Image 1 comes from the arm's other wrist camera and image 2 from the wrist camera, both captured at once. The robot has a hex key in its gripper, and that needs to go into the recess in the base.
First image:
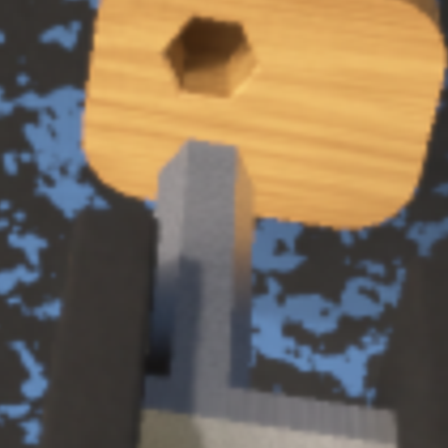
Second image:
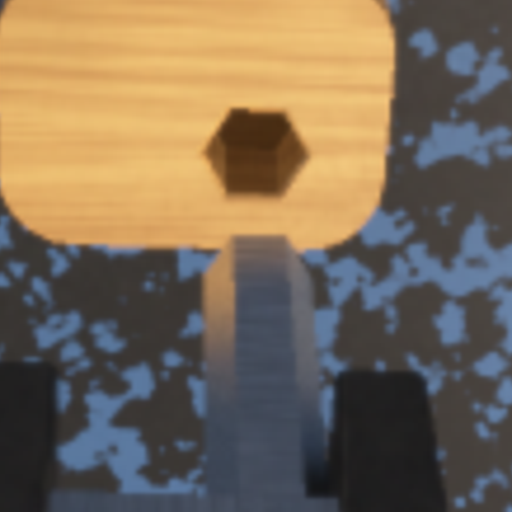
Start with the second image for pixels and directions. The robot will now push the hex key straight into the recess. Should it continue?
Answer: Yes. It's lined up and straight, so guide it straight in.
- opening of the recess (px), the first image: [211, 60]
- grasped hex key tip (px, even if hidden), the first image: [206, 176]
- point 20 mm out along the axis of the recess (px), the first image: [206, 147]
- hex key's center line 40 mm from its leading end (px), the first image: [192, 416]
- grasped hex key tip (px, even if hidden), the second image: [257, 273]
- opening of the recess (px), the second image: [254, 153]
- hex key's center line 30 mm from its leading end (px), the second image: [265, 460]
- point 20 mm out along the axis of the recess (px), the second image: [258, 248]
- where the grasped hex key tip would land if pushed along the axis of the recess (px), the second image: [252, 151]
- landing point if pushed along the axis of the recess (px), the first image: [212, 63]
